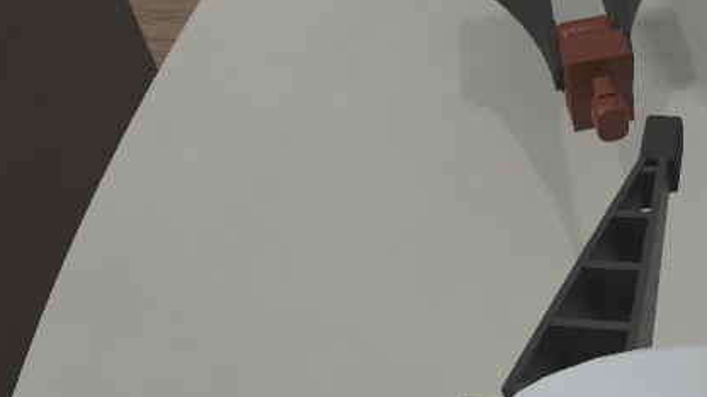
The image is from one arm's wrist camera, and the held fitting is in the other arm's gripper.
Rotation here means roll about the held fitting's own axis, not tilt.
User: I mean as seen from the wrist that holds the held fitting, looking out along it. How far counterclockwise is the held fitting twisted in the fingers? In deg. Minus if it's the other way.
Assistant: -3
